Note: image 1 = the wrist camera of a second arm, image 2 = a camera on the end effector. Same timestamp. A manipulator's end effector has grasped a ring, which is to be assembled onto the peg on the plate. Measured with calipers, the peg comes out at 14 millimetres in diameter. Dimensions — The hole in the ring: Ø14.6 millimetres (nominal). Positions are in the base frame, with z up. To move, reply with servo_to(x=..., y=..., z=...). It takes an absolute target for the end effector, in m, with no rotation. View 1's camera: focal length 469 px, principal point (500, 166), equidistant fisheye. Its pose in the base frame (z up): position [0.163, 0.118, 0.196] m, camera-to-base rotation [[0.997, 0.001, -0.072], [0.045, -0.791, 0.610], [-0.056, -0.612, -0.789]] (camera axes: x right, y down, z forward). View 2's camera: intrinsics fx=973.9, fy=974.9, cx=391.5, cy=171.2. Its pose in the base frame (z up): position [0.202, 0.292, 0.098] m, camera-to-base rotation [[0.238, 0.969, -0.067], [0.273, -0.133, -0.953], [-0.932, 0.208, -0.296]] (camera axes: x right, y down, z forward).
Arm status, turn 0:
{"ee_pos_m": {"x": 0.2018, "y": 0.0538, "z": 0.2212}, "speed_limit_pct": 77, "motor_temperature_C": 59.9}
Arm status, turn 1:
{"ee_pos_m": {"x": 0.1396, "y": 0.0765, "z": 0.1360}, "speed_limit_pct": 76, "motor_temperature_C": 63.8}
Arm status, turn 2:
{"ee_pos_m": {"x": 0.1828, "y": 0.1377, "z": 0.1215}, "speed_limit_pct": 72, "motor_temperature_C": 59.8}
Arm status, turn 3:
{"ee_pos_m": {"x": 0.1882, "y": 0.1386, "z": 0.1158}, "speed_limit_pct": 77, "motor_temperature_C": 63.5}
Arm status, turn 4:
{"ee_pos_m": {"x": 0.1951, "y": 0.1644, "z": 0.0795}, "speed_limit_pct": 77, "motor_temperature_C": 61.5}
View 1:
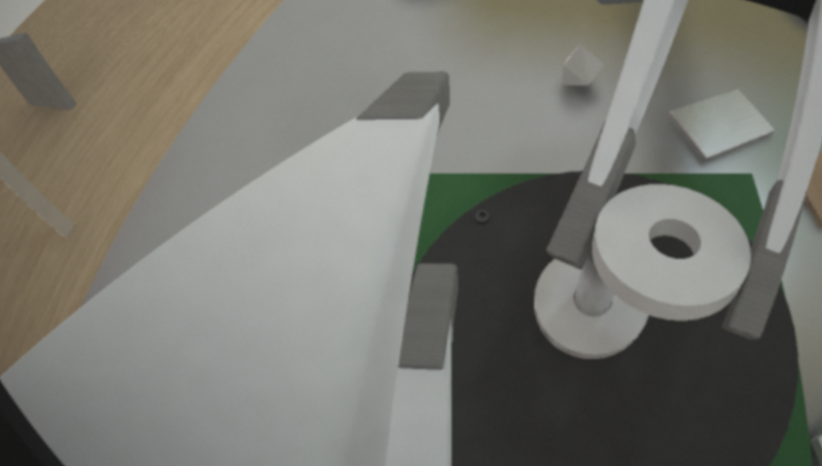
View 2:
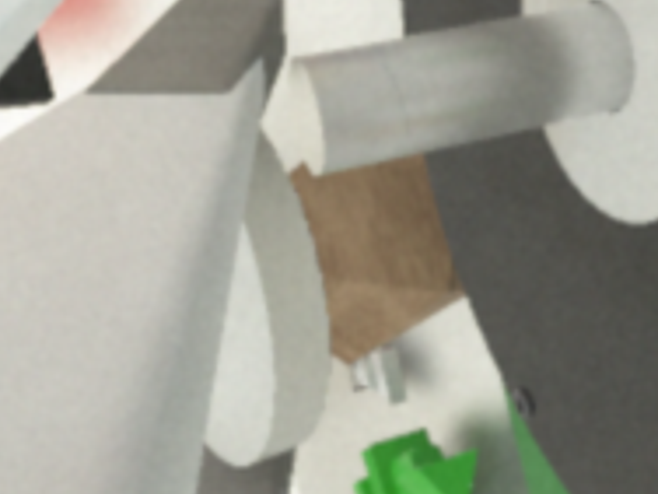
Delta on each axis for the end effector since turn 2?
{"x": 0.0123, "y": 0.0267, "z": -0.0420}
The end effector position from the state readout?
{"x": 0.1951, "y": 0.1644, "z": 0.0795}
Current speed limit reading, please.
77%
